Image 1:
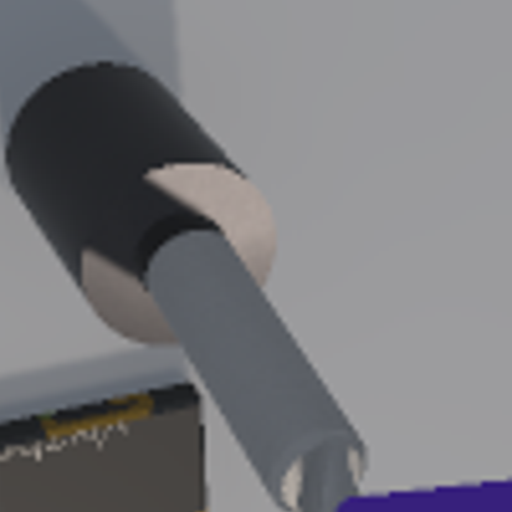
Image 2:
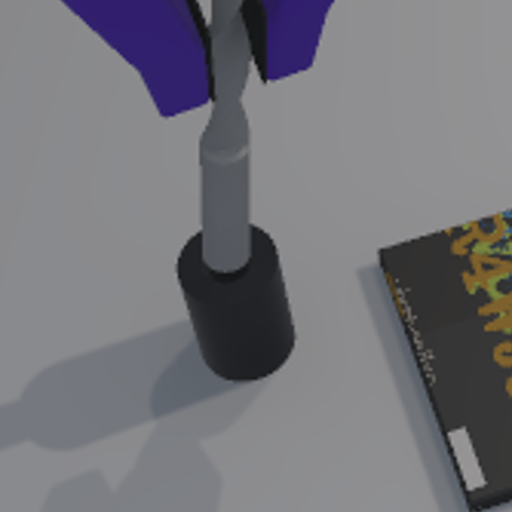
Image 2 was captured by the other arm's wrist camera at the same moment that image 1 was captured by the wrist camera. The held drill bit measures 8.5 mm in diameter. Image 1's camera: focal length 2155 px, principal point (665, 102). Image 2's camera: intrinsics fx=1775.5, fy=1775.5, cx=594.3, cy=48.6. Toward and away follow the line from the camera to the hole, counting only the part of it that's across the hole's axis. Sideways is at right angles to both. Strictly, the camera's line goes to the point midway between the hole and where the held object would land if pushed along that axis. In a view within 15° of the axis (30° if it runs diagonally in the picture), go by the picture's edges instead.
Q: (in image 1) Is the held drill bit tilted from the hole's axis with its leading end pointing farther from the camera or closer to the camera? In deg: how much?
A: 8 degrees closer
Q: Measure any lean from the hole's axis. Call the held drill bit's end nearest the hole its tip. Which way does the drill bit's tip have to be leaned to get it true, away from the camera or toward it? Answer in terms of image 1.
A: Away
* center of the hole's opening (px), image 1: (181, 255)
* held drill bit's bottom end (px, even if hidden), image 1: (188, 265)
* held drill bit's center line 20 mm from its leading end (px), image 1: (267, 390)
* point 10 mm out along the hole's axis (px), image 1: (216, 301)
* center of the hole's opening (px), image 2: (227, 262)
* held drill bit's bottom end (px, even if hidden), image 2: (226, 256)
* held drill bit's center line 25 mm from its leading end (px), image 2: (225, 169)
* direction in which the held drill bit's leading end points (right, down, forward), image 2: [-0.14, 0.69, 0.71]
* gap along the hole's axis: 2.1 mm
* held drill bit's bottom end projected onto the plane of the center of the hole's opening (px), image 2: (227, 262)
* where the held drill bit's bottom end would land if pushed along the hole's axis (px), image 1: (181, 255)
